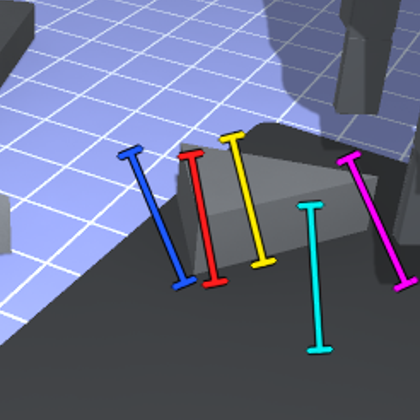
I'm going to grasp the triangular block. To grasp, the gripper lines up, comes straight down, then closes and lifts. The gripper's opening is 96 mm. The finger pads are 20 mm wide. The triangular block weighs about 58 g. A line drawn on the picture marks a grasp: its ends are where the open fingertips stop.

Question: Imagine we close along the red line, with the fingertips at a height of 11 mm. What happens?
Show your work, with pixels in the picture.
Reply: Open fingertips: (190, 154) and (215, 282)
Way in: clear.
The fingers overlap it by 17 mm from their tips.
Width at the pads: 58 mm
Once gripped, the pads press on it head-on.
Weight: about 58 g
Center of mass: (249, 205), 22 mm horizontally from the middle of where it's gripped
The pads can hold that.
Answer: It's held firmly, and lifts cleanly.
